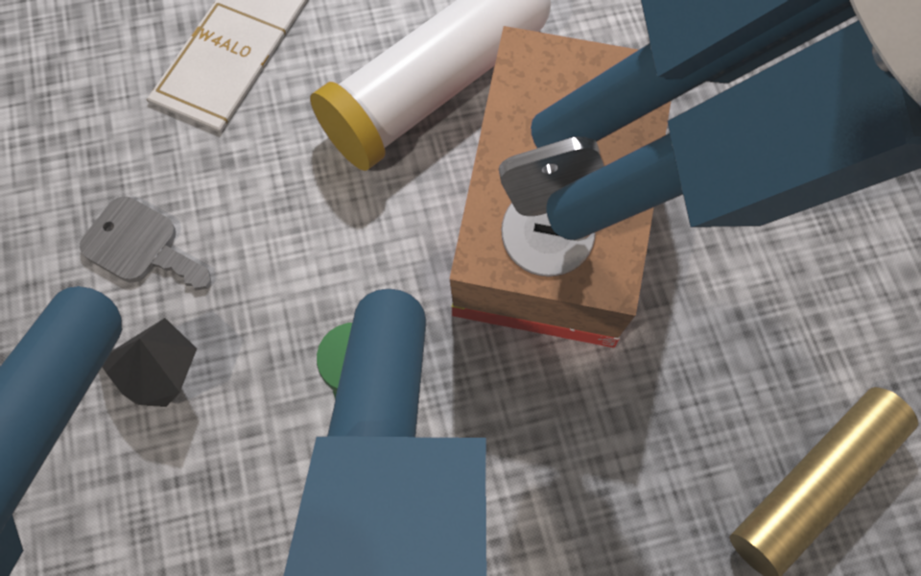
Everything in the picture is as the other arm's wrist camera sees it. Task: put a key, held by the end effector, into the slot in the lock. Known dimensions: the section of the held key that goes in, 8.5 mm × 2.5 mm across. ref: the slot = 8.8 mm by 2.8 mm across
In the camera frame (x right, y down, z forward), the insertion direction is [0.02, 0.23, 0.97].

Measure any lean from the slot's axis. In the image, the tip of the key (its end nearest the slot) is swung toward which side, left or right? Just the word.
right
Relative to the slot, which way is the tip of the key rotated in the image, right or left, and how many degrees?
Right, 19 degrees
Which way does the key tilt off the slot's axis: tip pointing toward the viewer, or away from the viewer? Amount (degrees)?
6° toward
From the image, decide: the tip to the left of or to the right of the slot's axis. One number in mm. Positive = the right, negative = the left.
9.8
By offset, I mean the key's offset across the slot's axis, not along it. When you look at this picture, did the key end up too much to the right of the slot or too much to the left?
right
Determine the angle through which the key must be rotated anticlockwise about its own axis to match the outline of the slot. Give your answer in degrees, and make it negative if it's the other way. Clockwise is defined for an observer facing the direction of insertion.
-21
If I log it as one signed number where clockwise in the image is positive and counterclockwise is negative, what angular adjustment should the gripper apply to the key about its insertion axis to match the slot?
21°
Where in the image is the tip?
(581, 236)
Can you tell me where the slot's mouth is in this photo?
(548, 230)
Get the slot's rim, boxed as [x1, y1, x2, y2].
[532, 222, 564, 237]
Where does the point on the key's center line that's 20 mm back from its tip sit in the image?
(566, 204)
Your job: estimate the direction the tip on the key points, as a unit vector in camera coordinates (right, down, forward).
[0.31, 0.40, 0.86]
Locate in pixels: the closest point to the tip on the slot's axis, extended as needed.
(549, 227)
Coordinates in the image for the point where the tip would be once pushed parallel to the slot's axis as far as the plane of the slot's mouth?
(580, 239)
